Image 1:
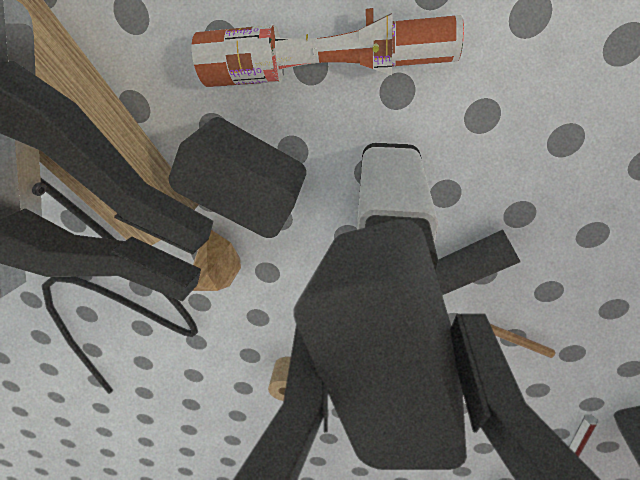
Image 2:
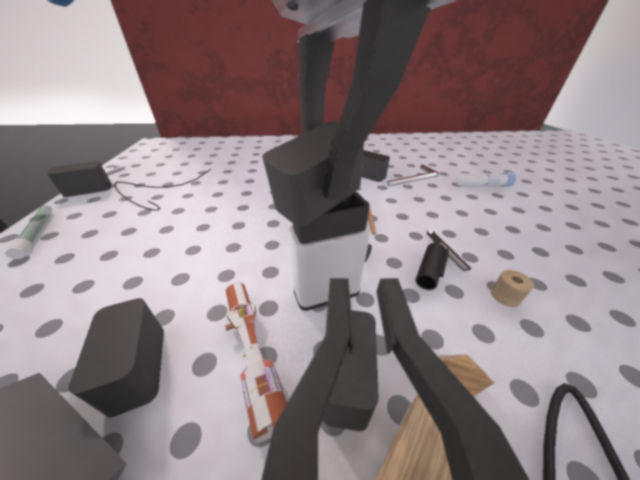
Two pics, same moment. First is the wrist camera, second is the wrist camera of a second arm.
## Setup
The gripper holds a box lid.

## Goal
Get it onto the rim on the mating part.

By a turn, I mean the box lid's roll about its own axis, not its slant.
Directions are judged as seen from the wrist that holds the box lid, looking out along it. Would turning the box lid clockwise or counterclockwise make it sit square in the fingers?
clockwise
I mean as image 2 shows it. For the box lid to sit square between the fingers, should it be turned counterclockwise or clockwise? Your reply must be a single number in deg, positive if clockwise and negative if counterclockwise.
21.2
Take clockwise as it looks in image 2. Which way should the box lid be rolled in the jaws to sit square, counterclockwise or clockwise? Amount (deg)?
clockwise, 21.2°
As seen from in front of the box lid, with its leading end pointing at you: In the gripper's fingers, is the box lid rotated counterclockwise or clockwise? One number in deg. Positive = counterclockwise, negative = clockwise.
-21.2
